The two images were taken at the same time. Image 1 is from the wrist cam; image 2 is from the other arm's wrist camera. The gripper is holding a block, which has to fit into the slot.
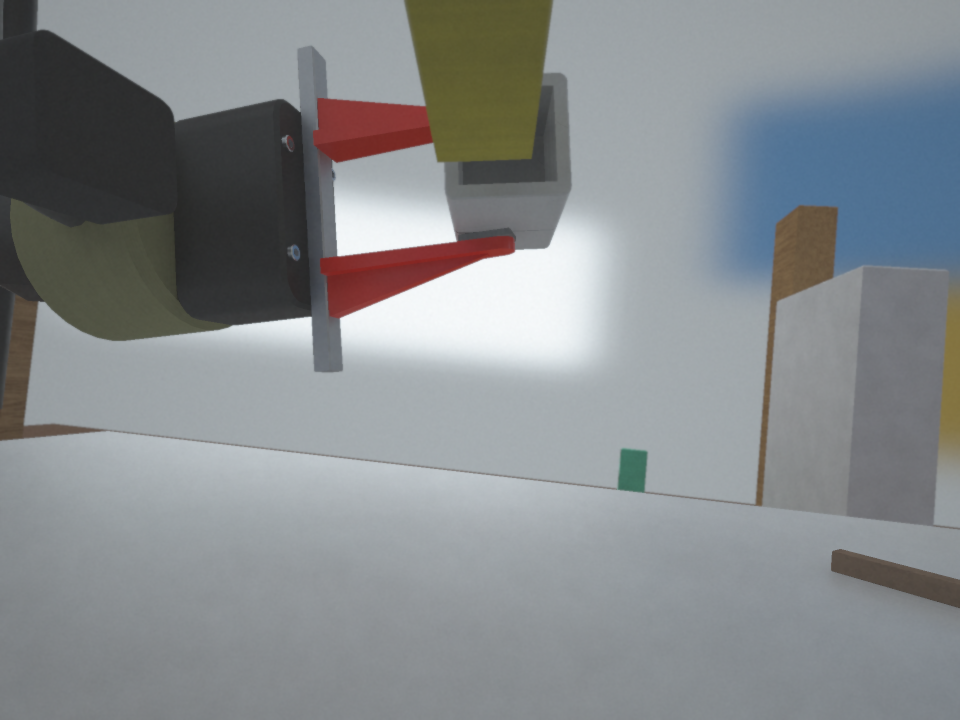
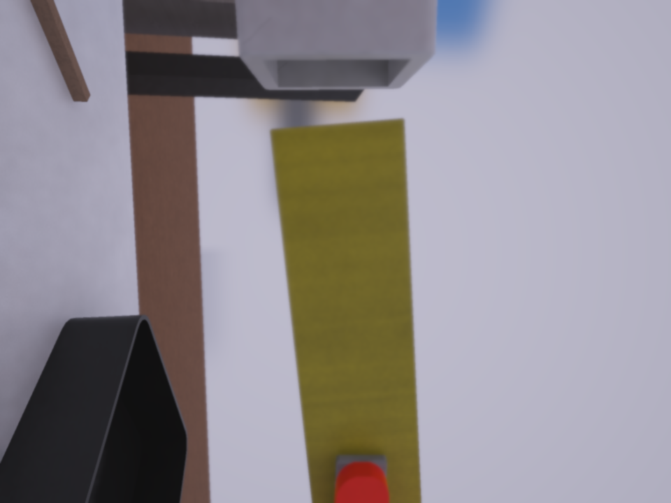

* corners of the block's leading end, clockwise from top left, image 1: (435, 75), (527, 71), (531, 159), (437, 163)
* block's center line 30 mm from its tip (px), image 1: (479, 25)
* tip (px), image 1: (482, 117)
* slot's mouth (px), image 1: (506, 135)
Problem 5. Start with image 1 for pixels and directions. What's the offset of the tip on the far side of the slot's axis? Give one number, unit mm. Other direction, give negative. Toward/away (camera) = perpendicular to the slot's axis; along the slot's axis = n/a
-1
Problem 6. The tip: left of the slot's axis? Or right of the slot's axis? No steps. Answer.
left
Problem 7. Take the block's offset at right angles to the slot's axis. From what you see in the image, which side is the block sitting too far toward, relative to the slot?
The left
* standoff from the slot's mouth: 10 mm
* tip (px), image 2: (335, 129)
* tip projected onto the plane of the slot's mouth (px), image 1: (483, 137)
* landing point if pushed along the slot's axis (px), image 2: (334, 68)
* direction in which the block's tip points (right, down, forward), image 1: [0.02, 0.13, 0.99]
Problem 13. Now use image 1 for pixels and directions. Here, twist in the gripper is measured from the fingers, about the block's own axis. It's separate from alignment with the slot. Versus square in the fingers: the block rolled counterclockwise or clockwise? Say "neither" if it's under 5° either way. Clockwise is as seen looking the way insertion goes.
neither
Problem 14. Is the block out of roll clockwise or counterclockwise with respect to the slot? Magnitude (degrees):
0°
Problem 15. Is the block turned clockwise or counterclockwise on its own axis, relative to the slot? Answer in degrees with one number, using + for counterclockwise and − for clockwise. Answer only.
0
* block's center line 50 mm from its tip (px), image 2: (354, 375)
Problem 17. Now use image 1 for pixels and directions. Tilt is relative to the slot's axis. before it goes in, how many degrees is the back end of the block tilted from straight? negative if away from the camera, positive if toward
-4°
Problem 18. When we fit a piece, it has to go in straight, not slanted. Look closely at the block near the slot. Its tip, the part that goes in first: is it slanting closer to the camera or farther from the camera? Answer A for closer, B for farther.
A
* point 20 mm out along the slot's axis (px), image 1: (508, 93)
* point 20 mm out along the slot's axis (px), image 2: (336, 180)
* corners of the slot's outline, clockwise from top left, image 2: (262, 59), (411, 59), (388, 86), (278, 87)
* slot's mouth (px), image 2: (335, 75)
